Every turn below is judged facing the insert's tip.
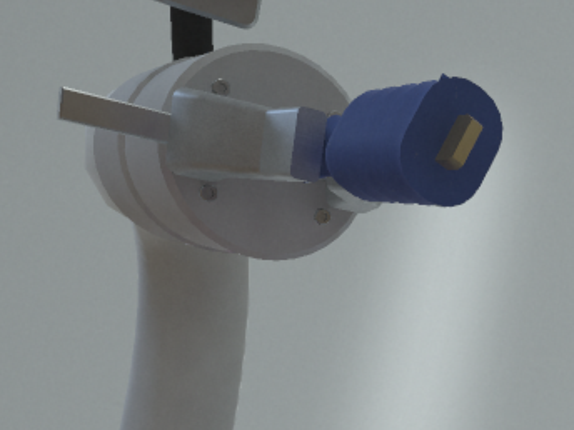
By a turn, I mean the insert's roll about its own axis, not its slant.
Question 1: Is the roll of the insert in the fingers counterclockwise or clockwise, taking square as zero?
clockwise
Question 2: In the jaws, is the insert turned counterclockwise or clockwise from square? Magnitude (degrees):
clockwise, 21°
